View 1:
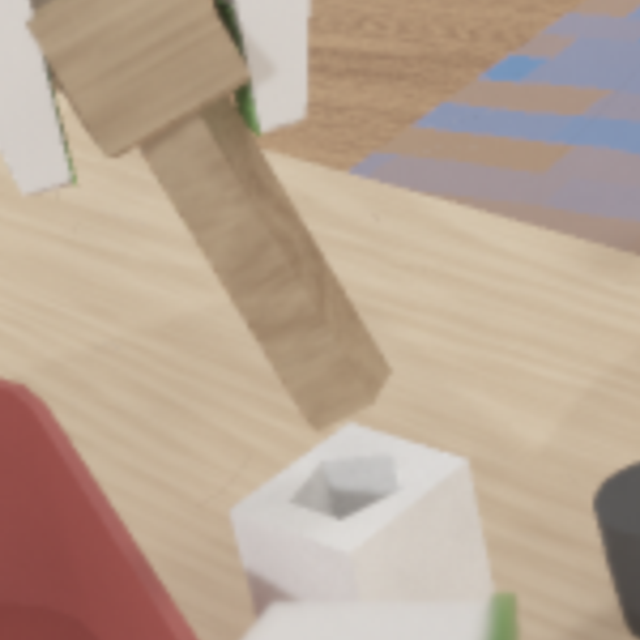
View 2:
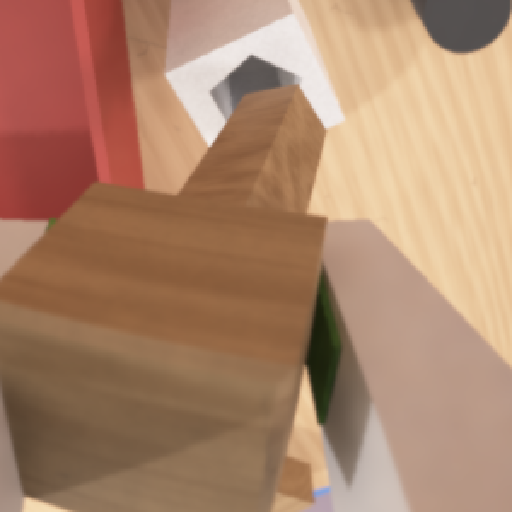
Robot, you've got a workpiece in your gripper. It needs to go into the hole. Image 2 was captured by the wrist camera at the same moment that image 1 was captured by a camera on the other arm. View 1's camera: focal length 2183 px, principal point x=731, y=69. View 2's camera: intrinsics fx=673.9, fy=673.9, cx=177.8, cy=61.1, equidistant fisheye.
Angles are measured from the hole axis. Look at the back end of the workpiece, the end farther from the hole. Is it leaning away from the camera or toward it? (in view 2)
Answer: Toward it

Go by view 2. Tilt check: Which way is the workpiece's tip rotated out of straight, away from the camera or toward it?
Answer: The tip is rotated 14.7° away from the camera.

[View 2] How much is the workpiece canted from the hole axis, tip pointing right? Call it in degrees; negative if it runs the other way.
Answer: 12.4

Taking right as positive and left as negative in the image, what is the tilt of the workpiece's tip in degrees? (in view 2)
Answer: 12.4°

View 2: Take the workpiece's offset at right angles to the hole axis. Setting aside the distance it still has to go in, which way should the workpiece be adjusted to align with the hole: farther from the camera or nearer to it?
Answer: Farther

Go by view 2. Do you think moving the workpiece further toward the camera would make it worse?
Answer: Yes

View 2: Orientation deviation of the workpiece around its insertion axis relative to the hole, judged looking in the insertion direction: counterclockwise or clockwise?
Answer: clockwise

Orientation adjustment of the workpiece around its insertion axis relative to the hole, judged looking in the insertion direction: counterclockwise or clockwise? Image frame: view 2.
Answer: counterclockwise

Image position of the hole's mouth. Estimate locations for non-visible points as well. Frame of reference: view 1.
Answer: x=349, y=484

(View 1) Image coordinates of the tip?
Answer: x=346, y=400

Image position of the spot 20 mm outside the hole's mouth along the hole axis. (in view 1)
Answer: x=324, y=373

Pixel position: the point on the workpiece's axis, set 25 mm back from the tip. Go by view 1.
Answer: x=265, y=266

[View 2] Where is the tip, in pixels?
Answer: x=280, y=125

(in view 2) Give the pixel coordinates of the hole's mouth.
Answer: x=257, y=98

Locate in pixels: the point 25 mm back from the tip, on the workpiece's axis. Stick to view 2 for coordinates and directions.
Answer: x=254, y=184

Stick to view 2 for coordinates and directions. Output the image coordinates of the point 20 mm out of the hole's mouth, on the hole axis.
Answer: x=267, y=157

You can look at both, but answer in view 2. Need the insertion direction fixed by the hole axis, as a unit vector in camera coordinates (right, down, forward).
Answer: [0.02, -0.45, 0.89]

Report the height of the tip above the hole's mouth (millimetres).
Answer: 13.1 mm

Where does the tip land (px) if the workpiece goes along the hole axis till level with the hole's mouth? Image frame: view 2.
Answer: x=272, y=88

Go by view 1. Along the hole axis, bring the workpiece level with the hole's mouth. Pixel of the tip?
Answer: x=362, y=472

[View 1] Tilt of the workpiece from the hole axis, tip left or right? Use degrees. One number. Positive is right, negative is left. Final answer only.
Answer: 17.2
